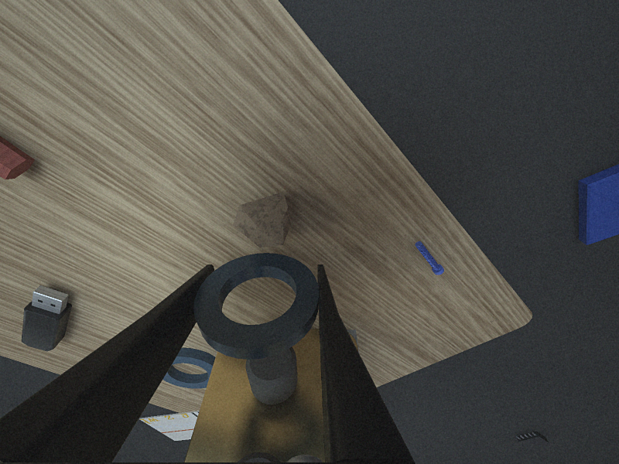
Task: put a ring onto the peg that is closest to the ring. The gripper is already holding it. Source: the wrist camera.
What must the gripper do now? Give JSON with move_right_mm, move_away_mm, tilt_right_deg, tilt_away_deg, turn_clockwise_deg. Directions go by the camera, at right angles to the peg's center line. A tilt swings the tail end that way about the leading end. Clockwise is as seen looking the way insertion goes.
{"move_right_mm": 0.6, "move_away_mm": 0.8, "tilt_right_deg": 0, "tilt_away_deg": 0, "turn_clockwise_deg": 0}
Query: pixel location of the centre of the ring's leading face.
[260, 303]
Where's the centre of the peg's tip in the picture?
[270, 359]
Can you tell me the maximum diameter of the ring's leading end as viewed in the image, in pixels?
122 px
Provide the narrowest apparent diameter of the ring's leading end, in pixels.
93 px
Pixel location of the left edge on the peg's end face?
[249, 364]
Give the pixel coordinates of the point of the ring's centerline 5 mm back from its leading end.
[258, 293]
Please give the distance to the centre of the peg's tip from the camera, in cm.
12.8 cm
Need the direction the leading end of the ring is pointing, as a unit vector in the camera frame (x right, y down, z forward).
[0.00, 0.81, 0.59]
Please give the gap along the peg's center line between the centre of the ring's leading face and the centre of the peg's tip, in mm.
38 mm
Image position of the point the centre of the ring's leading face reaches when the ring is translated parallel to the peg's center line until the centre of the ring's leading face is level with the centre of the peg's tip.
[269, 360]
